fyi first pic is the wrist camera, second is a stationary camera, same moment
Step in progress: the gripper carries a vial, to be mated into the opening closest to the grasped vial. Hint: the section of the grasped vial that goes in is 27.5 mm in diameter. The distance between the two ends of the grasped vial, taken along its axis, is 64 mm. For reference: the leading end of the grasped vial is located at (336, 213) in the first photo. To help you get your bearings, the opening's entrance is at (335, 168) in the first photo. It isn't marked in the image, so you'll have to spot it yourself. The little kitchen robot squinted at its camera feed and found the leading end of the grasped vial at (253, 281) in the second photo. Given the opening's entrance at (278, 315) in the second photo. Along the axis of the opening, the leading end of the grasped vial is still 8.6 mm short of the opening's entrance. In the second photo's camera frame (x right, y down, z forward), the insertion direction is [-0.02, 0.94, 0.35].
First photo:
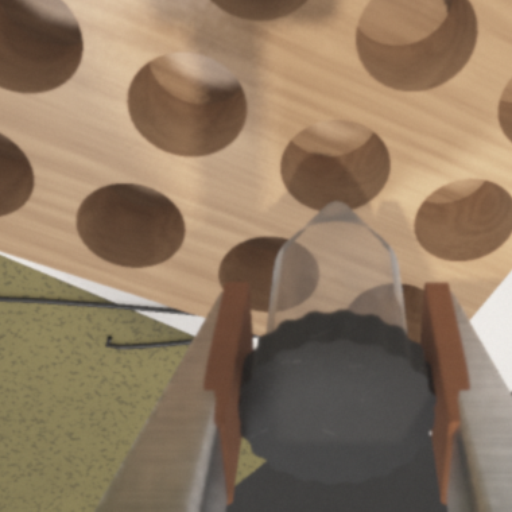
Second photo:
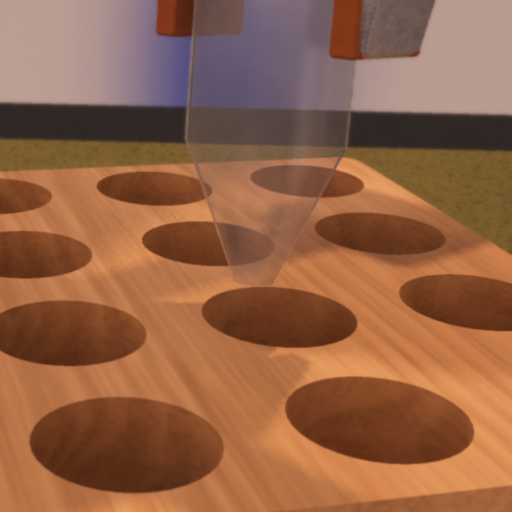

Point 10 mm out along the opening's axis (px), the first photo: (337, 190)
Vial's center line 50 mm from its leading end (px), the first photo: (336, 357)
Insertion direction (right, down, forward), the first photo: [-0.06, -0.52, 0.85]
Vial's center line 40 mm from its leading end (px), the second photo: (272, 53)
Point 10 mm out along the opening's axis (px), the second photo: (283, 264)
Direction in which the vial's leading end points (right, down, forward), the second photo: [-0.04, 0.96, 0.26]
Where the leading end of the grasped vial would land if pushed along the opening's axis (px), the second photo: (249, 325)
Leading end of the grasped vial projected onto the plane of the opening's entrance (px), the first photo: (334, 193)
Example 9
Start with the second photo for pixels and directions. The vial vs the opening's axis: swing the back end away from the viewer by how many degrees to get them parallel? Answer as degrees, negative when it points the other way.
-5
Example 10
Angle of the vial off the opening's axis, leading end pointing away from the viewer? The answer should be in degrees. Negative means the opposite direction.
-5
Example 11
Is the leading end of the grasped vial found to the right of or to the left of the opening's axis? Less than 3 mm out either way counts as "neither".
Left
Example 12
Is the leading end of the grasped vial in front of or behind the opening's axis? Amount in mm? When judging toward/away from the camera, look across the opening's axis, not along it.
In front, 6 mm
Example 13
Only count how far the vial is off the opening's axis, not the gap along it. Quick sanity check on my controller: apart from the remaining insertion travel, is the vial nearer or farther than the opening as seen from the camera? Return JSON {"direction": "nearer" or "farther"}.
{"direction": "nearer"}
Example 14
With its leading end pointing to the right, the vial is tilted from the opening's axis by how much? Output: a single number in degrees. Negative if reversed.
0
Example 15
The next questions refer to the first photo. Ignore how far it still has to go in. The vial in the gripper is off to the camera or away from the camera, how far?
Away from the camera, 8 mm.
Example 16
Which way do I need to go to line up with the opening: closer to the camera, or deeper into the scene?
Closer to the camera.
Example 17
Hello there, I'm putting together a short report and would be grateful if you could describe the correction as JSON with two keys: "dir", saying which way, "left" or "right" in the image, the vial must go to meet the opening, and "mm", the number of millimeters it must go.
{"dir": "right", "mm": 1}
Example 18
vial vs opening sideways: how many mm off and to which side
1 mm, left
